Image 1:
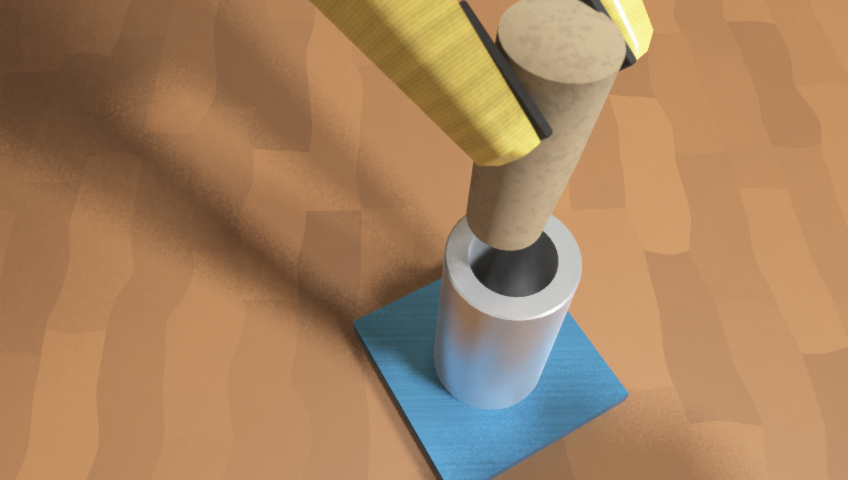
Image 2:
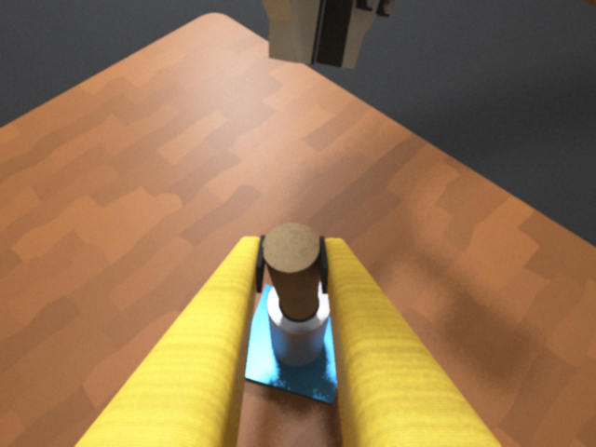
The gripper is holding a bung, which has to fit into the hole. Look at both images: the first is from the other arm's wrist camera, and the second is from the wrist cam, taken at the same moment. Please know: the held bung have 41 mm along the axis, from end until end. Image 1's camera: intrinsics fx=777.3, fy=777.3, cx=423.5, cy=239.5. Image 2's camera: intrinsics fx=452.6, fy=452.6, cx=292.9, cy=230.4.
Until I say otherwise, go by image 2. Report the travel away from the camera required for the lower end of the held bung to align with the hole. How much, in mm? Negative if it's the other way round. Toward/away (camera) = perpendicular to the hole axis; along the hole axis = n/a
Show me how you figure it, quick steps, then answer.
Image 2: tip at (299, 301), hole at (298, 302)
Image 1: tip at (504, 217), hole at (513, 257)
Let g be the gap along the axis, d the offset away from image 2's camera, and s the offset to the right in image 2
s ≈ 0.2 mm
In image 2 it looks 0.3 mm out along the axis: 0.39 g + 0.92 d = 0.3
In image 1 it looks 6.4 mm out along the axis: 0.53 g - 0.44 d - 0.73 s = 6.4
Solving: g = 9.3 mm, d = -3.6 mm
=> 3.6
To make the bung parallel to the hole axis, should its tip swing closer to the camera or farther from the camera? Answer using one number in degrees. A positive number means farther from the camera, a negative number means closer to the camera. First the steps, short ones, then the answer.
Tip at (299, 301)
30 mm back along its center line: (293, 264)
If it were straight, that would be at (301, 265)
The difference has a component of 1.0 px farther from the camera
At about 2.74 px/mm, that's 1.0 / 2.74 = 0.4 mm
Its rear end leans asin(0.4 / 30) = 1° that way, so its tip points closer to the camera
=> 1
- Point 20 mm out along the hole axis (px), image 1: (528, 195)
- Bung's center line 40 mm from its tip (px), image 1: (559, 45)
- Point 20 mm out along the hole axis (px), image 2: (300, 281)
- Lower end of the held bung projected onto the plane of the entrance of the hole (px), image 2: (298, 311)
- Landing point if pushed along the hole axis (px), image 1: (499, 245)
